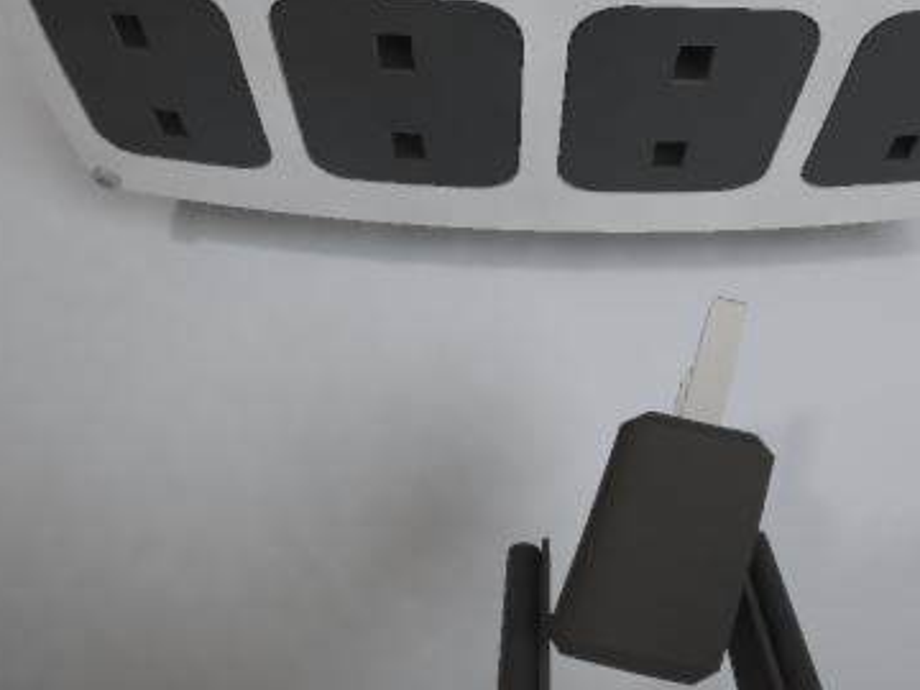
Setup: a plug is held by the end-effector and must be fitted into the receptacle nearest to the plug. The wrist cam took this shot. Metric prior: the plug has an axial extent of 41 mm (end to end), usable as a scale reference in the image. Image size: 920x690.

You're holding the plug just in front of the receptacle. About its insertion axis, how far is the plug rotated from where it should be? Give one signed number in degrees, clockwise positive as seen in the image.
-3°
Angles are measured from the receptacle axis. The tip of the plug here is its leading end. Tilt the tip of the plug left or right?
Left
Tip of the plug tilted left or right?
Right
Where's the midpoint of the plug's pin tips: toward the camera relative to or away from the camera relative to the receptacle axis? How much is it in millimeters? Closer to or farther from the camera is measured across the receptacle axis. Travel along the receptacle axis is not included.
0.0 mm
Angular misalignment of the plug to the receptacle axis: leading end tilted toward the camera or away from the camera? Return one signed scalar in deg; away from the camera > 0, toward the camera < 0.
5
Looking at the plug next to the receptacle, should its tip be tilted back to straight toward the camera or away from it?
Its tip should be tilted back toward the camera.
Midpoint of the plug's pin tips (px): (711, 346)
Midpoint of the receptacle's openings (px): (680, 114)
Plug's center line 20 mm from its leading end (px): (670, 497)
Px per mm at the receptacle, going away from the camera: 4.1
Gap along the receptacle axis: 37.5 mm
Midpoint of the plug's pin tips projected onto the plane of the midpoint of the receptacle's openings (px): (680, 114)
